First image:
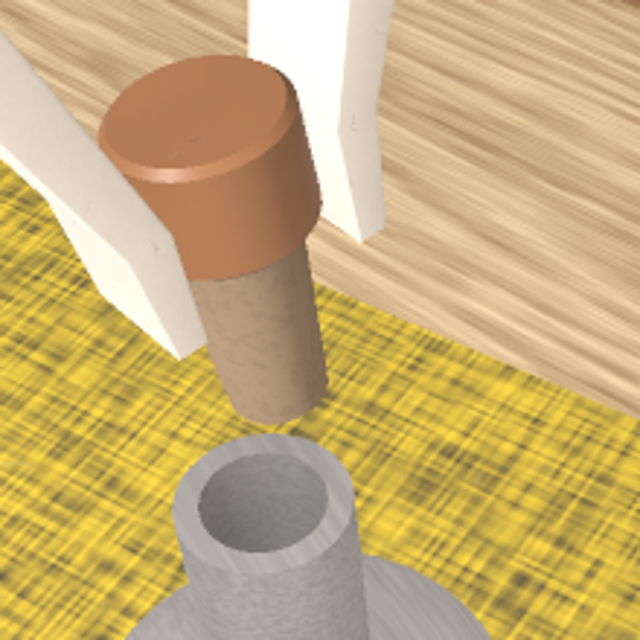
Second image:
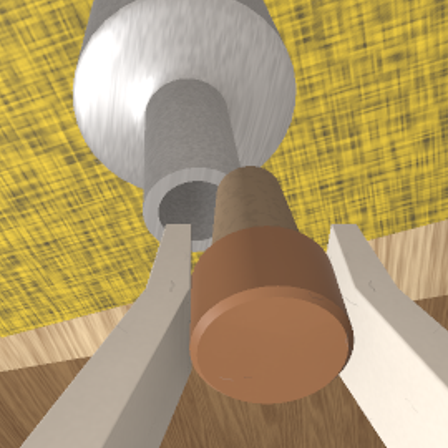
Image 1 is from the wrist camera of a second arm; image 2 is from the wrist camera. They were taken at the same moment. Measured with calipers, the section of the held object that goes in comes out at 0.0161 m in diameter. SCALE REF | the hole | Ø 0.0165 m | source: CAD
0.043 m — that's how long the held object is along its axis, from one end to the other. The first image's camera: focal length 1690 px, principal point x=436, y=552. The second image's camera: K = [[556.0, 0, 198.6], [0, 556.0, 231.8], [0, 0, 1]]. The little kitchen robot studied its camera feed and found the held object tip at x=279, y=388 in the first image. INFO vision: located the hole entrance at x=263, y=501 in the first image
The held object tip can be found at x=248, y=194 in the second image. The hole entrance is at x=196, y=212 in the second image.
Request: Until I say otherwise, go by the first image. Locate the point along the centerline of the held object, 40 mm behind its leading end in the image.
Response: x=202, y=132
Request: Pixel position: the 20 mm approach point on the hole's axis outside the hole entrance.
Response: x=244, y=393
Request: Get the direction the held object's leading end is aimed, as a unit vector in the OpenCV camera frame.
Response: [0.14, 0.64, 0.76]
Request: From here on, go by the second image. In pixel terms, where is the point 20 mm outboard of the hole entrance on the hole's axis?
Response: x=202, y=276
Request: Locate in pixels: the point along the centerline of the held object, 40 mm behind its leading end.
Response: x=269, y=338
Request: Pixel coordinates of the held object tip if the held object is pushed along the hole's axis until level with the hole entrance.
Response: x=244, y=176
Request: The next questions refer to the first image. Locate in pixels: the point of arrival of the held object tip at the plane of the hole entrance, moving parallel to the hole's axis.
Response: x=284, y=422
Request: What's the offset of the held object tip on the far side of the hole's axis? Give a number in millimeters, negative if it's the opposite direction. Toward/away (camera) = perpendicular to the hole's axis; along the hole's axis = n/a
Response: 12.9
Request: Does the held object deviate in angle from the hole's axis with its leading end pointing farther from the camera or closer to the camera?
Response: closer
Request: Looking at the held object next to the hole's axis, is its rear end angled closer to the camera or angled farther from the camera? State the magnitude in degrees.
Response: farther, 3.0 degrees
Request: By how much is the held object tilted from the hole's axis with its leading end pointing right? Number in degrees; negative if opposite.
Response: 5.9
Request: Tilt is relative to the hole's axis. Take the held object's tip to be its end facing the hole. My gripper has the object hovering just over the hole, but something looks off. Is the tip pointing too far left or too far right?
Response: Too far right.
